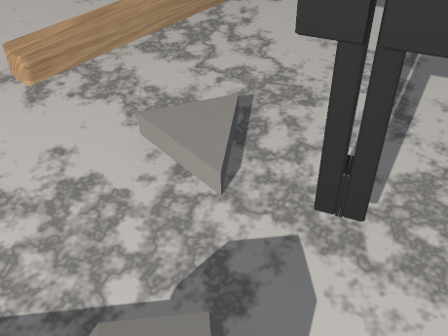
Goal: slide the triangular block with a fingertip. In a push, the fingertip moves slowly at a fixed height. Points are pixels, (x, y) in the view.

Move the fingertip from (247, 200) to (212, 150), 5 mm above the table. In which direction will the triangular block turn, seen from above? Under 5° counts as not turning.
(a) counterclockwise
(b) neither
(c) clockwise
c
